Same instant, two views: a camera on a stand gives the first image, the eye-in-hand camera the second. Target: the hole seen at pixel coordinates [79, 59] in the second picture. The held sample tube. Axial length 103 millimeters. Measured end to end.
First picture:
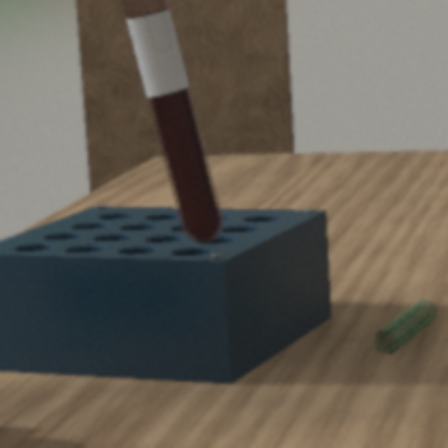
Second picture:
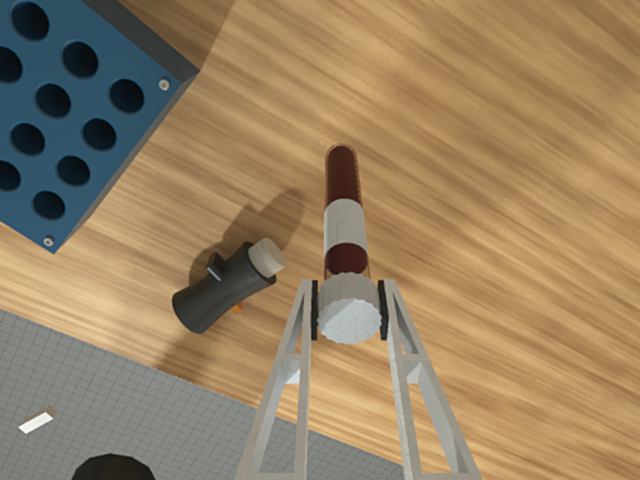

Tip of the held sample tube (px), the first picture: (207, 241)
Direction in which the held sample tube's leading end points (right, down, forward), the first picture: [0.23, 0.95, 0.19]
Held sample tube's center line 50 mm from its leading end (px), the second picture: (343, 214)
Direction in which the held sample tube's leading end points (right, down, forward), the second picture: [0.00, -0.58, 0.81]
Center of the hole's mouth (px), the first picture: (215, 240)
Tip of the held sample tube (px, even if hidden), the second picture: (340, 152)
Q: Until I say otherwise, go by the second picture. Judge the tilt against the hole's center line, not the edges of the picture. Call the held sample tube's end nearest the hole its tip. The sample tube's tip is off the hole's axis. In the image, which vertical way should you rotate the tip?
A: Down
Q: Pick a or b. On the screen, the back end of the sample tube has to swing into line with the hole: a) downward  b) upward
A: b
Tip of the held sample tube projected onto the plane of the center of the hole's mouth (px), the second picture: (337, 139)
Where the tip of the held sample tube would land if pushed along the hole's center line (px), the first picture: (211, 306)
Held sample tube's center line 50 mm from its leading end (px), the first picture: (169, 94)
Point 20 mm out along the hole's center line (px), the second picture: (59, 64)
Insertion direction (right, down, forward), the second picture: [-0.06, -0.43, 0.90]
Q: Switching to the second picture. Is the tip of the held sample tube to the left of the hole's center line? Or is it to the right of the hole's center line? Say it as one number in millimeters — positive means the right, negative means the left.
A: 113
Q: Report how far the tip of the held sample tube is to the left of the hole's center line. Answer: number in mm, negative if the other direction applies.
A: -113
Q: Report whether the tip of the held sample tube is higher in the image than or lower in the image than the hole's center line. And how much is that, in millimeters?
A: Lower, 37 mm
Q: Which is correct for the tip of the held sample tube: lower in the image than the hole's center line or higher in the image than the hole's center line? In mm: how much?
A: Lower, 37 mm
